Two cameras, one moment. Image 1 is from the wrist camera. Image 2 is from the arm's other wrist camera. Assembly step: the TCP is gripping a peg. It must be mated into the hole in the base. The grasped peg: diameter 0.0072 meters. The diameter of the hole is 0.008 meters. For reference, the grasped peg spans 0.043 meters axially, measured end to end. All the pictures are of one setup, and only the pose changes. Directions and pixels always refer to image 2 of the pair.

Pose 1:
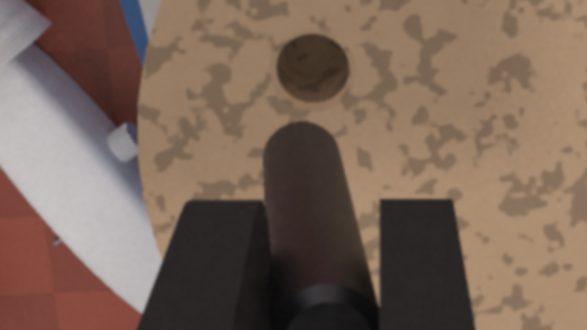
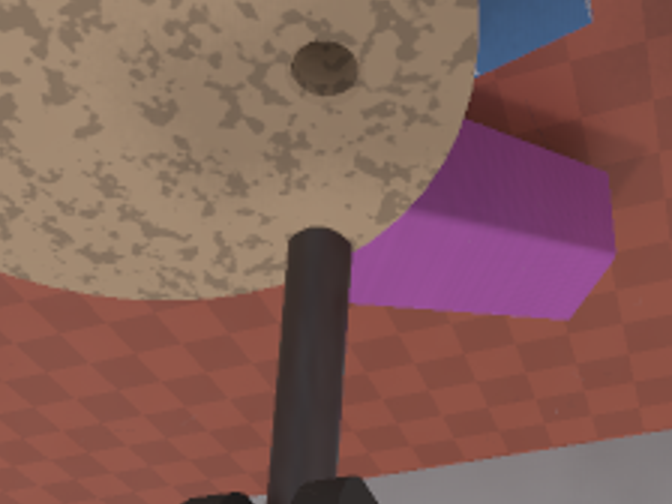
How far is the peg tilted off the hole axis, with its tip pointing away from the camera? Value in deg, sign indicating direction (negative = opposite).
-9
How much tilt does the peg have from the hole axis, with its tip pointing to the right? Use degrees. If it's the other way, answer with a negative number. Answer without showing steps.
+2
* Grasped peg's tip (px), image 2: (320, 240)
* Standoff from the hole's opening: 24.6 mm

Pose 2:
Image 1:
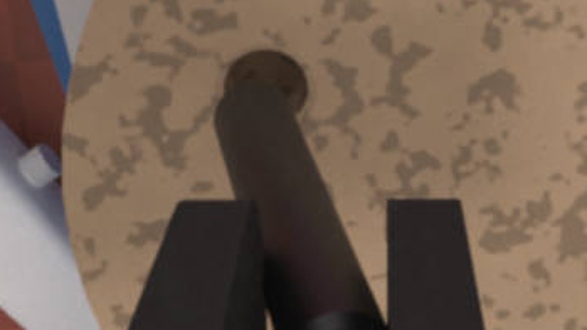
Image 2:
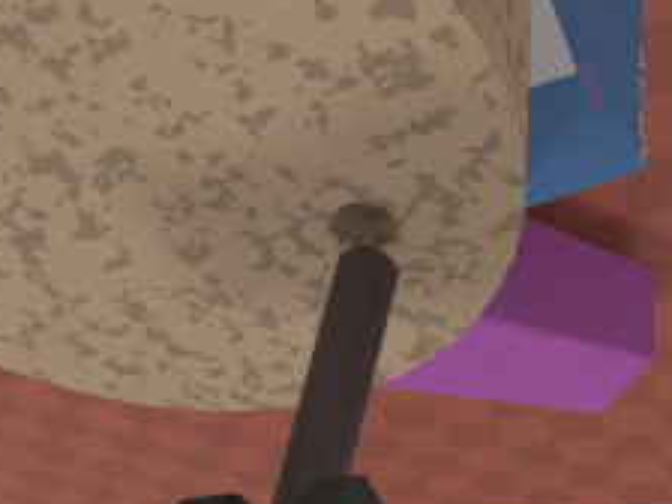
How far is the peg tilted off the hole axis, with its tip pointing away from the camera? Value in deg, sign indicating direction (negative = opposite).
-2
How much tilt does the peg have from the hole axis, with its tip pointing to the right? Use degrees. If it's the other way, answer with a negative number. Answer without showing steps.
+8
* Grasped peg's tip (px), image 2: (369, 262)
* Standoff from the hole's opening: 4.7 mm

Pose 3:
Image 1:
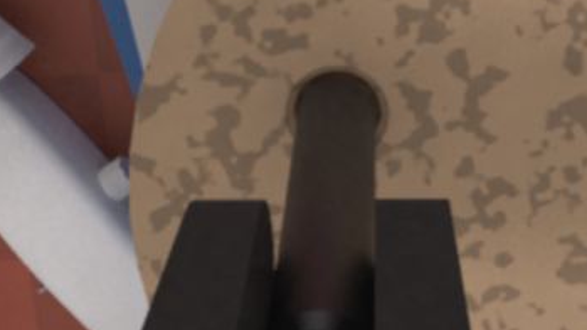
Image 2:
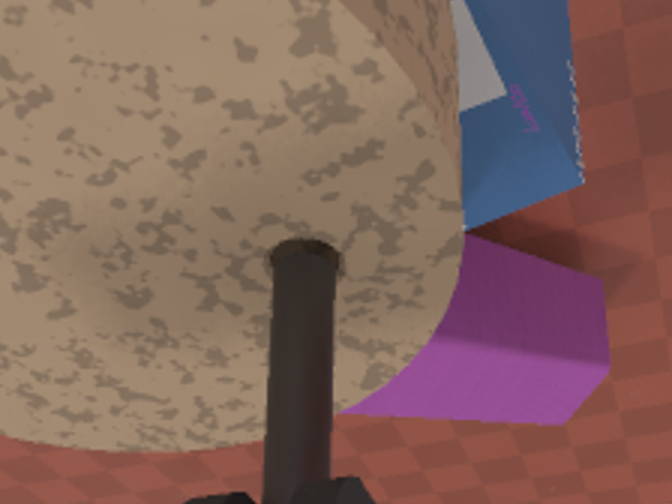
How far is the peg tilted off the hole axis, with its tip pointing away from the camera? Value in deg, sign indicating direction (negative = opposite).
0
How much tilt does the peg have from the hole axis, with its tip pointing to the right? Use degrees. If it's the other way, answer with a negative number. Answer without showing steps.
0
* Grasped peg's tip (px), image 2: (304, 267)
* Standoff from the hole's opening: 0.1 mm

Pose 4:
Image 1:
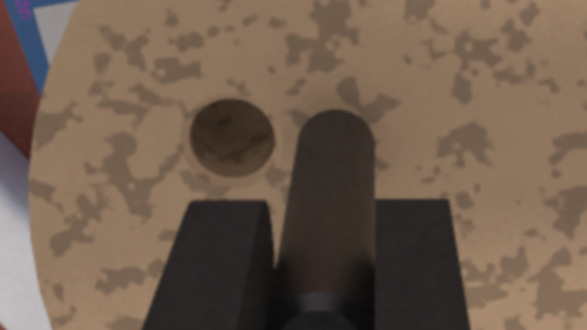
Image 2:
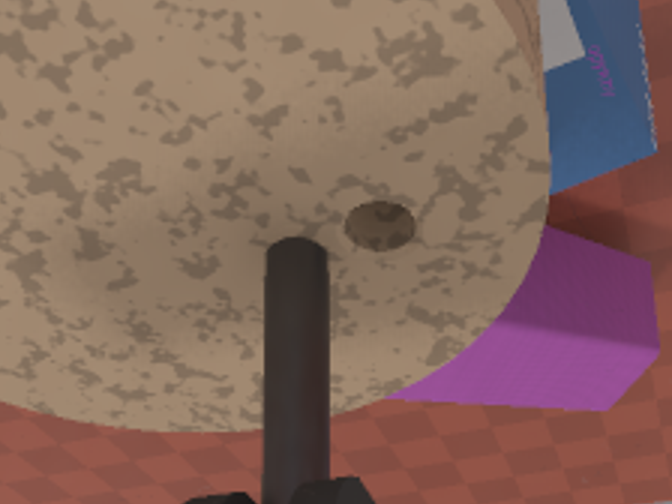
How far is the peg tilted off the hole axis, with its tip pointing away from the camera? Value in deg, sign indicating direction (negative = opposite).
-5
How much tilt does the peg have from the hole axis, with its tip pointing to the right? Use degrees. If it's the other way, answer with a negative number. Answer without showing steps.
-2
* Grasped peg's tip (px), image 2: (297, 251)
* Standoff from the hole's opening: 0.4 mm
